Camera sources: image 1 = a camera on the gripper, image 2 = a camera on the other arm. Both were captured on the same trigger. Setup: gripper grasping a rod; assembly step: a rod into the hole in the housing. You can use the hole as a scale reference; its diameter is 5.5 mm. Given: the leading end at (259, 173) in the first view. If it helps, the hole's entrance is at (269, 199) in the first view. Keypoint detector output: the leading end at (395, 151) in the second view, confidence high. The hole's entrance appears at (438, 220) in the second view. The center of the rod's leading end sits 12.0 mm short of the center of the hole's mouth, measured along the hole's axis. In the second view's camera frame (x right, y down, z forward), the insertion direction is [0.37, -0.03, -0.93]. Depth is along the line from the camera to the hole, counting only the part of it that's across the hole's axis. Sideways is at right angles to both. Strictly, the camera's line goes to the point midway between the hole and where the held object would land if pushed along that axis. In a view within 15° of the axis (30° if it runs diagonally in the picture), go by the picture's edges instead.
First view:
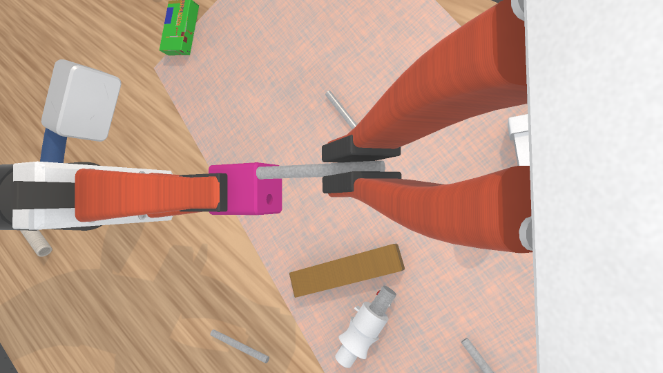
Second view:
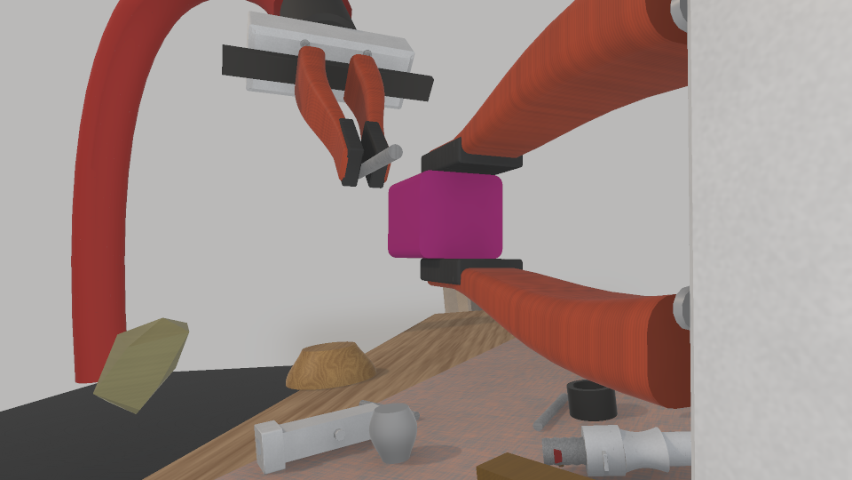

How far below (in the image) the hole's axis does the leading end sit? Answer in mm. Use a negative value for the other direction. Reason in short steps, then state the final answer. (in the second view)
Leading end at (395, 151), hole at (438, 220)
Gap along the axis ≈ 12.0 mm
Pushed straight in, it lands at (407, 144)
Its miss has a component of 82.0 px up in the image
Scale that way ≈ 3.05 px/mm
Offset = 82.0 / 3.05 = 26.9 mm
So: -26.9
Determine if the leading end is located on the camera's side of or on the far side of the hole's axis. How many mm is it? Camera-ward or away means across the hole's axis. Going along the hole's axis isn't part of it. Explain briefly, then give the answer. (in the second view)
The second view: leading end at (395, 151), hole at (438, 220)
The first view: leading end at (259, 173), hole at (269, 199)
Let g be the gap along the axis, d the offset away from the second view's camera, and s the offset downward in the second view
s ≈ -26.9 mm
In the second view it looks 11.0 mm out along the axis: 0.4 g - 0.9 d - 0.18 s = 11.0
In the first view it looks -4.1 mm out along the axis: 0.82 g - 0.21 d + 0.53 s = -4.1
Solving: g = 12.0 mm, d = -1.5 mm
So: 1.5 mm to the camera's side
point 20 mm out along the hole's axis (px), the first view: (304, 199)
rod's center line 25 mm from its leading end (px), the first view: (310, 170)
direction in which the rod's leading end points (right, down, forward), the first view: [-0.89, 0.02, 0.45]
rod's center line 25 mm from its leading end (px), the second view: (376, 162)
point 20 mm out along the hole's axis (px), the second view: (417, 223)
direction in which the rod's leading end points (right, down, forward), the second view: [0.36, -0.01, -0.93]
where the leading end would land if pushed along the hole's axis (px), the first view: (237, 174)
